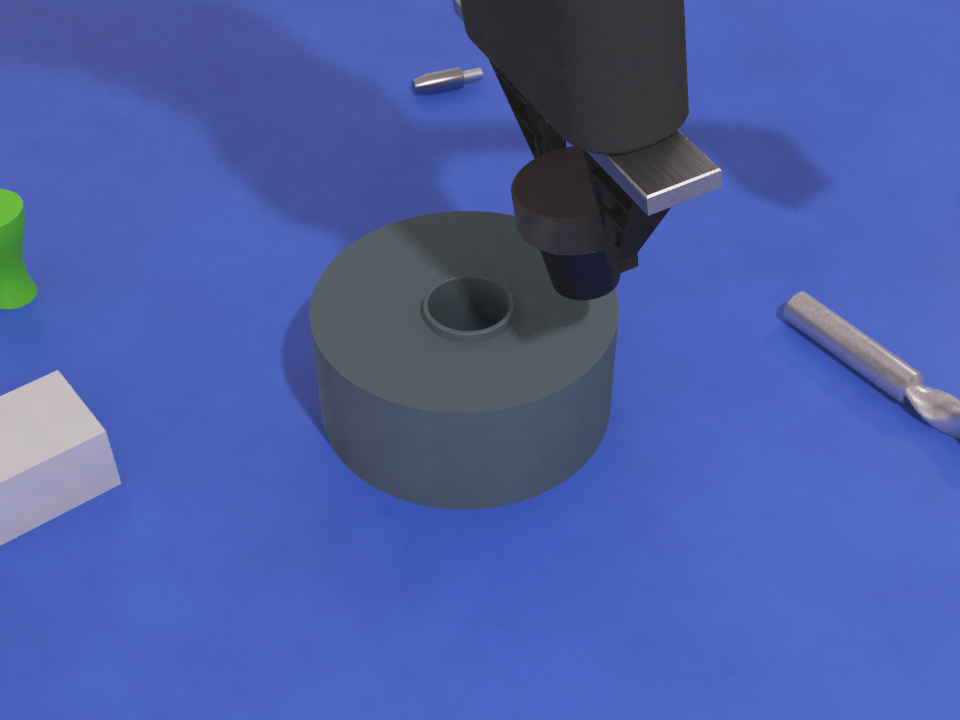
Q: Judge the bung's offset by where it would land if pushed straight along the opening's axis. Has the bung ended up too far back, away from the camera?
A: No
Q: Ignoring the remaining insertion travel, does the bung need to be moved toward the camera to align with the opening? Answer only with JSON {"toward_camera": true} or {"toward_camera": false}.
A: {"toward_camera": false}
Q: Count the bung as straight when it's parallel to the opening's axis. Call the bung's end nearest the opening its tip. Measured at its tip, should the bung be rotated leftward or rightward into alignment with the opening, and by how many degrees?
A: Leftward, 8°
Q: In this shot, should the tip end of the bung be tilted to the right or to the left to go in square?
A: It should be tilted to the left.
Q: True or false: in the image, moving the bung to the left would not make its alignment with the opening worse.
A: True
